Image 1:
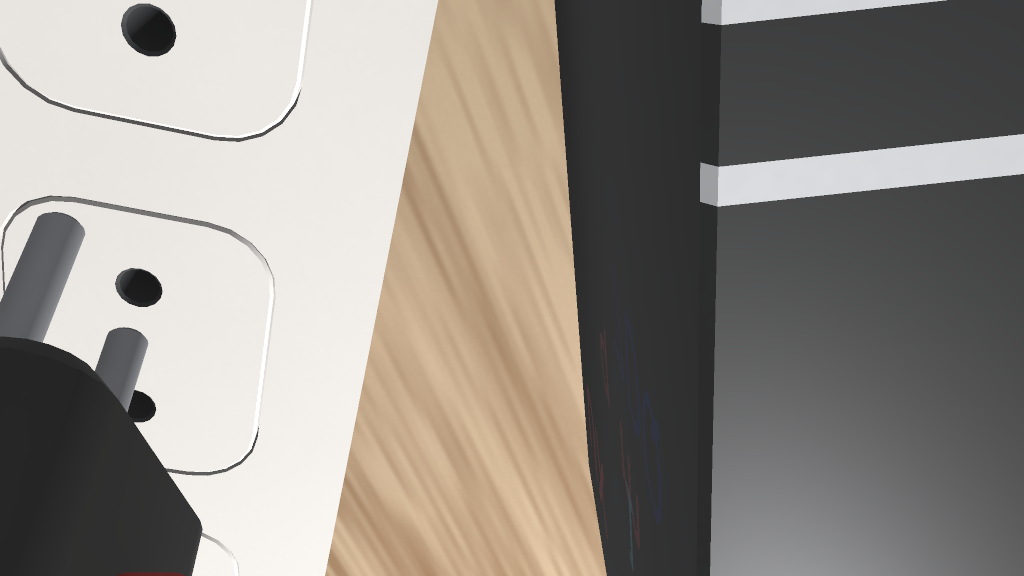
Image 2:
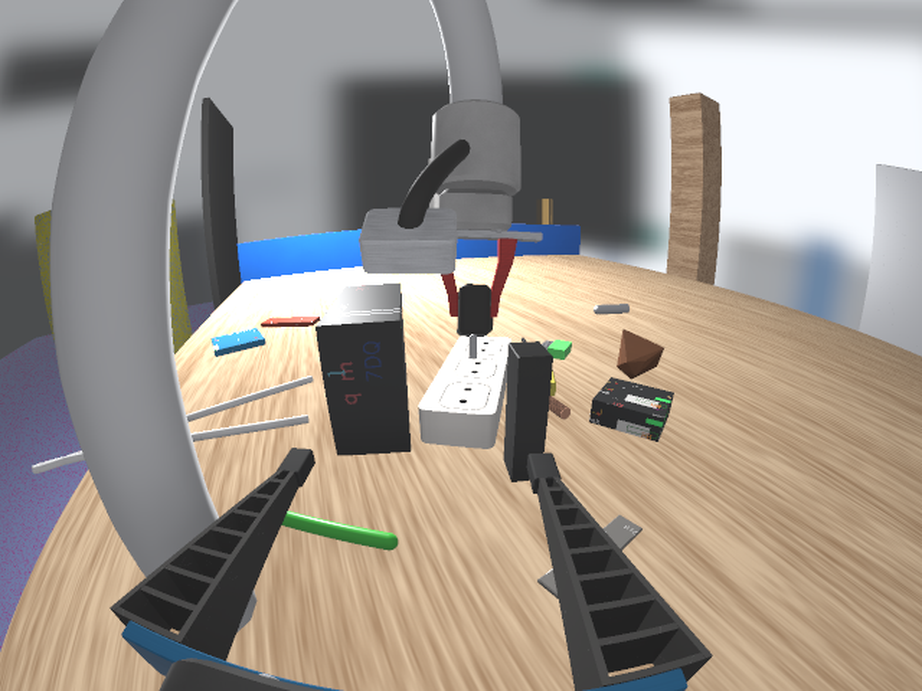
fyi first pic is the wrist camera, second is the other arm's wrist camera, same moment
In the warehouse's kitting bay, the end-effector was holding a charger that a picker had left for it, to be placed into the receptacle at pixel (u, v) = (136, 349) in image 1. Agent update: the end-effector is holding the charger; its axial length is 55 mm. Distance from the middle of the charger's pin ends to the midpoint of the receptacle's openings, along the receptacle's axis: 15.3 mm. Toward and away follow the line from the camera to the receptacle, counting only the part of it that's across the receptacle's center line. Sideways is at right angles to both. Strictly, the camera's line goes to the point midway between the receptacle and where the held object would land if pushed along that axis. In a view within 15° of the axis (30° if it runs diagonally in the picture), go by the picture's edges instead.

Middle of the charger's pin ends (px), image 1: (98, 284)
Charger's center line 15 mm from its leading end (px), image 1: (51, 411)
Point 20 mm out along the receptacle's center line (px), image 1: (79, 454)
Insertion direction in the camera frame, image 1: [-0.04, -0.52, 0.85]
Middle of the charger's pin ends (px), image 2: (472, 358)
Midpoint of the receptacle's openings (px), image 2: (476, 367)
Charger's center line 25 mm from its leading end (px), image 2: (473, 326)
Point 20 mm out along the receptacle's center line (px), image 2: (476, 344)
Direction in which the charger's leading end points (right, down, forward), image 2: [-0.02, 1.00, -0.03]
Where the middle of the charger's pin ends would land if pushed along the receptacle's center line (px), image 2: (472, 376)
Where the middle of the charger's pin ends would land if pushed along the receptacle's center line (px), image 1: (143, 217)
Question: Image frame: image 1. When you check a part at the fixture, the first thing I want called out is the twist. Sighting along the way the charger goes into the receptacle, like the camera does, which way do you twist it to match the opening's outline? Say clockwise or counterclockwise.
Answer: clockwise
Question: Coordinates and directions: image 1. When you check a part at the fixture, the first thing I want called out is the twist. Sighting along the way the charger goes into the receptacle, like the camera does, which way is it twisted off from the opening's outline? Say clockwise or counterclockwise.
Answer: counterclockwise
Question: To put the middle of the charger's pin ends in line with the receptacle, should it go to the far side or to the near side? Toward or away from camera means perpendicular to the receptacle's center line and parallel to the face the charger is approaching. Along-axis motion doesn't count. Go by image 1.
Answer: Far side
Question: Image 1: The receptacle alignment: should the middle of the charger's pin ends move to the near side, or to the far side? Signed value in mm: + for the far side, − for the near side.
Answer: +18.2
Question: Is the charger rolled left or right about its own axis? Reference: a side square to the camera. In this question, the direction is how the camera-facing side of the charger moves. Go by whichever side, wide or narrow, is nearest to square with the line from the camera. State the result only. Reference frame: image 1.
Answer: Left
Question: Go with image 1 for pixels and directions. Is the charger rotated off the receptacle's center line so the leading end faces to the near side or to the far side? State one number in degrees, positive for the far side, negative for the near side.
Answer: -20
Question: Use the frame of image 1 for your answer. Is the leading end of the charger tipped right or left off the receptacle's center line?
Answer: Left
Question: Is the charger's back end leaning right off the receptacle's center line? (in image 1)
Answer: Yes
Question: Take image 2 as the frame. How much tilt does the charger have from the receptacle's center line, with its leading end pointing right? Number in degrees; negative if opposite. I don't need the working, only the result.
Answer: -1
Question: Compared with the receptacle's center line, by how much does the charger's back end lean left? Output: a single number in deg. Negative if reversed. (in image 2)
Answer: -1
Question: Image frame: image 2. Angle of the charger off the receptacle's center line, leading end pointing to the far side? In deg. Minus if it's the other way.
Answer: -22
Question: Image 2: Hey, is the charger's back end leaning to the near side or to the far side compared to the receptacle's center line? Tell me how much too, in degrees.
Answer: 22 degrees to the far side
